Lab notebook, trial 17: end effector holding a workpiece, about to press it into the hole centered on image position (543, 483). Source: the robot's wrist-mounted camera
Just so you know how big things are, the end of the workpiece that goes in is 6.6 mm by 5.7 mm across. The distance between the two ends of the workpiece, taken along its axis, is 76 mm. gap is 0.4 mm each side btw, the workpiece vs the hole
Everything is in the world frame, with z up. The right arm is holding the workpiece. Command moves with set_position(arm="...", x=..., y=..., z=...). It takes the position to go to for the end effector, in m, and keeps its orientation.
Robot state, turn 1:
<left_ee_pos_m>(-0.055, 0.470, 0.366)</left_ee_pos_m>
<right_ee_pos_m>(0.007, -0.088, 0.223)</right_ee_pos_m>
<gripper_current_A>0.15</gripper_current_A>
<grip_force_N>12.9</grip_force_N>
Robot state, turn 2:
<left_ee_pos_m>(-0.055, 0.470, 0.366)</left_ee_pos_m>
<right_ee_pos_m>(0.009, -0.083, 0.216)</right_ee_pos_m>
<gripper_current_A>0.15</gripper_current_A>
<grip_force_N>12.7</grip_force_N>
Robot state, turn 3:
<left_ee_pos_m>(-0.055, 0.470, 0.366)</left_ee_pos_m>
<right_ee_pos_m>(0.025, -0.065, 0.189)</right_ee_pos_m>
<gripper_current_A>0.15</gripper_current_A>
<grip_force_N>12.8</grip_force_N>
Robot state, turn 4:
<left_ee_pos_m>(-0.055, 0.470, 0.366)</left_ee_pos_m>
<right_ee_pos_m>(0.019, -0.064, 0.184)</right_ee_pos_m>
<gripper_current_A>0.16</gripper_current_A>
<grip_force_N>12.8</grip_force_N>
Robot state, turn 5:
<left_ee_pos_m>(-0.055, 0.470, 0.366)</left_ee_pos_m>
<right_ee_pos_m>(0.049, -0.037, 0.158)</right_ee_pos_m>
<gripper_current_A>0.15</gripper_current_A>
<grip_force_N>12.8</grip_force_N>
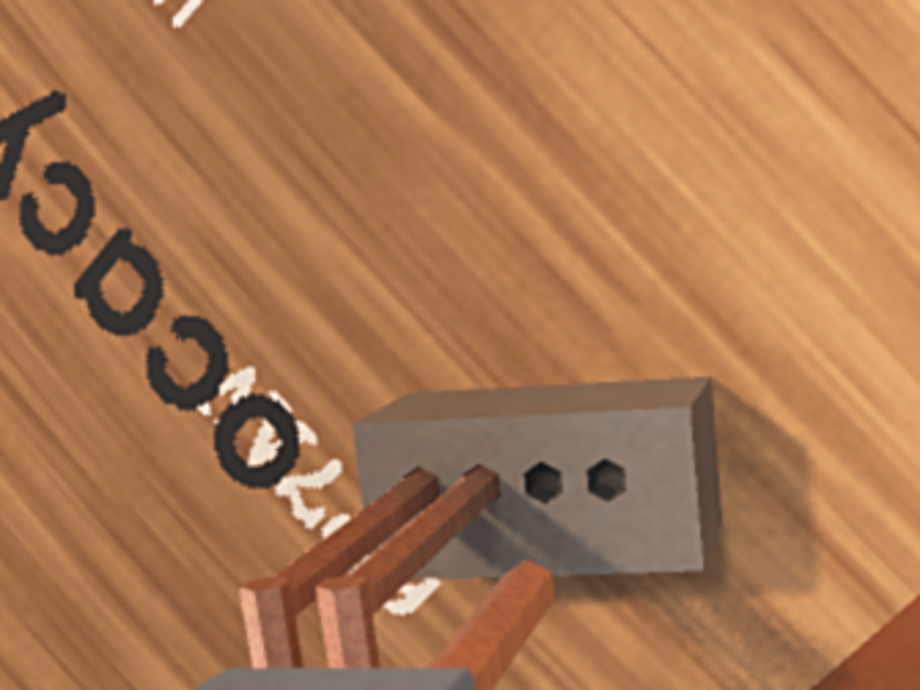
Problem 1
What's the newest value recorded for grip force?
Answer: 12.8 N

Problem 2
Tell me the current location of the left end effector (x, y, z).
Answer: (-0.055, 0.470, 0.366)
